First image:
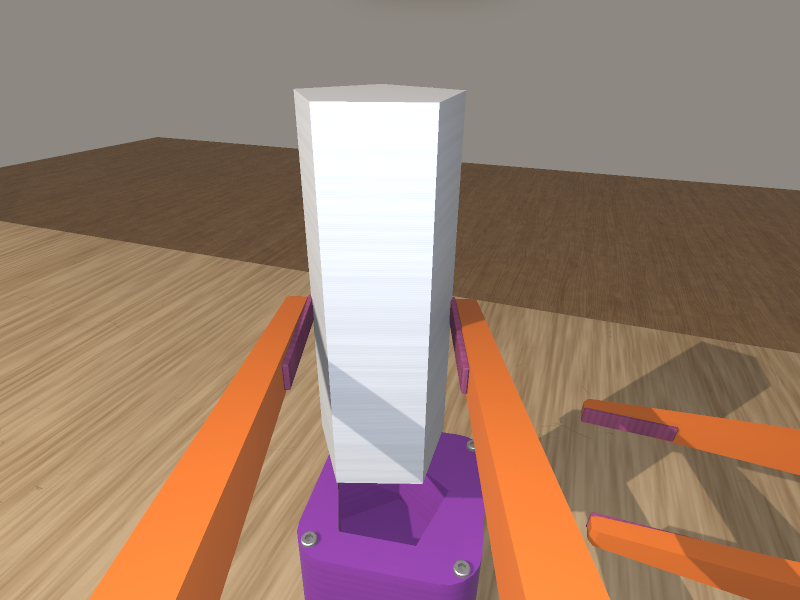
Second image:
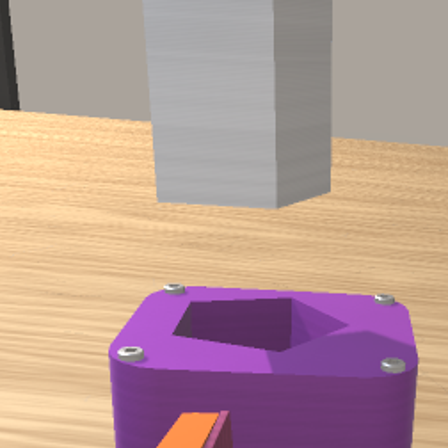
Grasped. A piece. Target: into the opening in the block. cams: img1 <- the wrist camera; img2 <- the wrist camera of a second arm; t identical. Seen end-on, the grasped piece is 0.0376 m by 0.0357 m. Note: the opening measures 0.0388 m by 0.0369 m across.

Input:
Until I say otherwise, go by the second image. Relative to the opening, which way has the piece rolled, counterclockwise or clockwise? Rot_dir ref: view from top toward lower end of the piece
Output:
Counterclockwise
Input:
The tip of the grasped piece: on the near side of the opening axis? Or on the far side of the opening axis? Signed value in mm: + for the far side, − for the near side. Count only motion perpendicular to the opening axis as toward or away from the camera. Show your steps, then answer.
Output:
The second image: lower end at [237, 191], opening at [257, 321]
The first image: lower end at [382, 440], opening at [388, 495]
Let g be the gap along the axis, d the offset away from the second image's camera, and s the offset to the right in the second image
s ≈ -4.2 mm
In the second image it looks 26.7 mm out along the axis: 0.95 g + 0.31 d = 26.7
In the first image it looks -2.1 mm across the axis (right is positive): -0.99 d + 0.1 s = -2.1
Solving: g = 27.6 mm, d = 1.7 mm
=> 1.7
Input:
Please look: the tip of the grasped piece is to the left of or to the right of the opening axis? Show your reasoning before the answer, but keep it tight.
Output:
Lower end at [237, 191], opening at [257, 321]
Gap along the axis ≈ 27.5 mm
Pushed straight in, it lands at [238, 318]
Its miss has a component of 19.2 px left
Scale that way ≈ 4.6 px/mm
Offset = 19.2 / 4.6 = 4.2 mm
=> Left
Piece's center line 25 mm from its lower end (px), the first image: [381, 372]
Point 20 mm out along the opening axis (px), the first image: [388, 450]
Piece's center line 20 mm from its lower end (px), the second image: [233, 89]
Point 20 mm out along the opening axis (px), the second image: [257, 230]
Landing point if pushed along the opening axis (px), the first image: [382, 505]
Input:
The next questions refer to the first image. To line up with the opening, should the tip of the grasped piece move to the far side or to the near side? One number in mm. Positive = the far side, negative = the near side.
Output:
4.0
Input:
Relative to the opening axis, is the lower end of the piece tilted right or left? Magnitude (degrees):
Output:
0°
